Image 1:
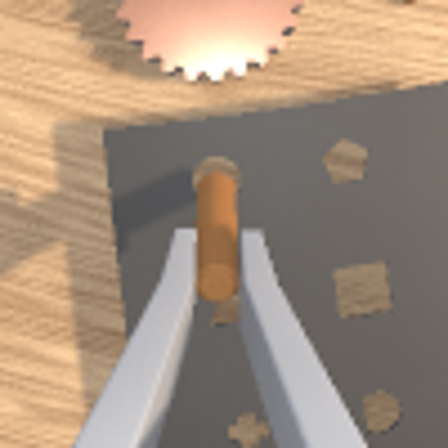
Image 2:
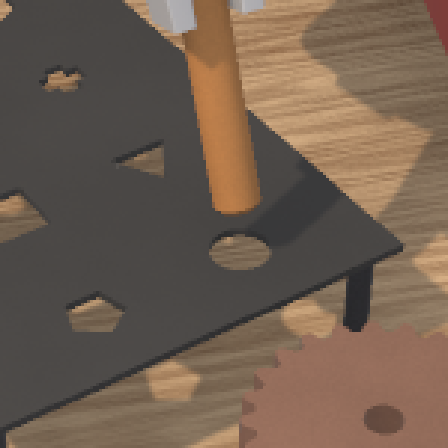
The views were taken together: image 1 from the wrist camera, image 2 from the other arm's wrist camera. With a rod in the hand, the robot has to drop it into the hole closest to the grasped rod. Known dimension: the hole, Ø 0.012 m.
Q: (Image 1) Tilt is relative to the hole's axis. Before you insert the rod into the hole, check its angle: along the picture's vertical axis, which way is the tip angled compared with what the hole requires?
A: Up

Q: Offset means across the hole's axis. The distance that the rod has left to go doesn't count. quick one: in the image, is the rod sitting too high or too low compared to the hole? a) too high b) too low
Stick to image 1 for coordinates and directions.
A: b
